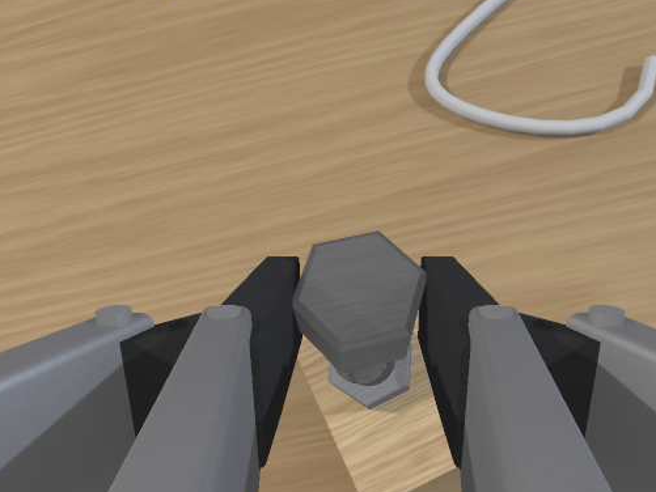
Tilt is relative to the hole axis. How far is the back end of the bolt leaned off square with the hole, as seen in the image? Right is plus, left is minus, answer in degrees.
8°
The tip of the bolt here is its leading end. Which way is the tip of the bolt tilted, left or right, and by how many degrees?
Left, 8 degrees
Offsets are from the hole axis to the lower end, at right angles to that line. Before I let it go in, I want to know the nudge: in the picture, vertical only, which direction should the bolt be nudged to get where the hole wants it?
Up
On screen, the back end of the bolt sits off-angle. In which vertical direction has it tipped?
Up
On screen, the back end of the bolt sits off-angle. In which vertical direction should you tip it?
Down
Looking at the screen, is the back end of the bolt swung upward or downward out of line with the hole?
upward
